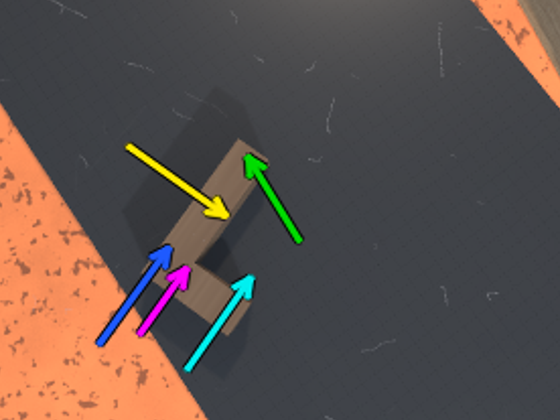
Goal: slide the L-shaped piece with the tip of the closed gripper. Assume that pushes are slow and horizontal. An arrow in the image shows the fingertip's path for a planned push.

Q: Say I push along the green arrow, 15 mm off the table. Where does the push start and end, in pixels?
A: From (298, 240) to (248, 157)

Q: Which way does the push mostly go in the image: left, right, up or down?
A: up

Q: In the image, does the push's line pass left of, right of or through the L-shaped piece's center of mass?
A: Right of it

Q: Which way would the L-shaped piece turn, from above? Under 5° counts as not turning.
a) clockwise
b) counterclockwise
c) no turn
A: b
